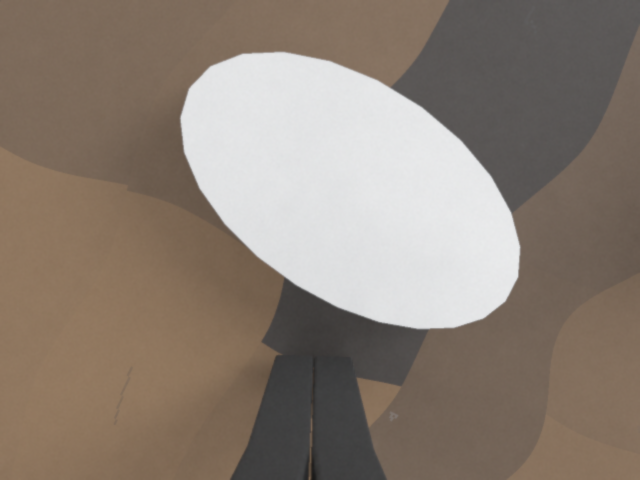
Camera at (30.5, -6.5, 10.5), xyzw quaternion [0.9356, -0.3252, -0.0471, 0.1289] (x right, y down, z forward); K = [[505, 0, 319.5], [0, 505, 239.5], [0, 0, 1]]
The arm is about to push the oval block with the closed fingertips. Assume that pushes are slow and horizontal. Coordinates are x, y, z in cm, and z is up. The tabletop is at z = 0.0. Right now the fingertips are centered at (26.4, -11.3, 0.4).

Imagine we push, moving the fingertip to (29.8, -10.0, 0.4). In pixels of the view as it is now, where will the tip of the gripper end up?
(397, 252)

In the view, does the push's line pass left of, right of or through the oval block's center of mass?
Right of it

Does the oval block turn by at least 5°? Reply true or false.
true

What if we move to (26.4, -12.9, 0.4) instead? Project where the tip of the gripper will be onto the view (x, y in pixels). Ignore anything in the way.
(355, 434)

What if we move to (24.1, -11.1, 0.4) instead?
(230, 434)
